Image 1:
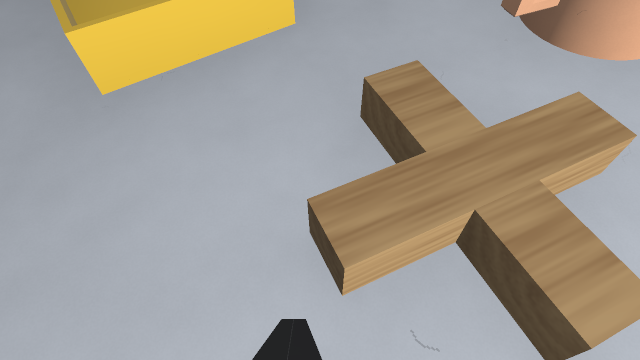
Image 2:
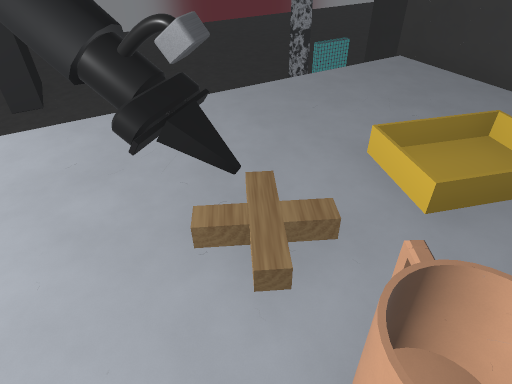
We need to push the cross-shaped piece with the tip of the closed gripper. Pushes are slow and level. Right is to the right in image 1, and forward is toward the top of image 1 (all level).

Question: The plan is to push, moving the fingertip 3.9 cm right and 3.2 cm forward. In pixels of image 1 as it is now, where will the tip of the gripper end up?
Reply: [409, 234]

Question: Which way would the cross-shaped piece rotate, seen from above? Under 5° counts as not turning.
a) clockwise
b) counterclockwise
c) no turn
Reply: c

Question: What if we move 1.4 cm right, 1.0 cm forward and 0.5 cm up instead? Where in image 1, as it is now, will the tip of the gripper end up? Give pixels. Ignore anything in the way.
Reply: [339, 291]

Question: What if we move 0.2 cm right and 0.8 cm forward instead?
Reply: [303, 302]

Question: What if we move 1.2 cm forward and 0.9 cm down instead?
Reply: [297, 300]

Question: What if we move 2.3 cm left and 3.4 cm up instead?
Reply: [184, 290]

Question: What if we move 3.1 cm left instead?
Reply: [193, 330]
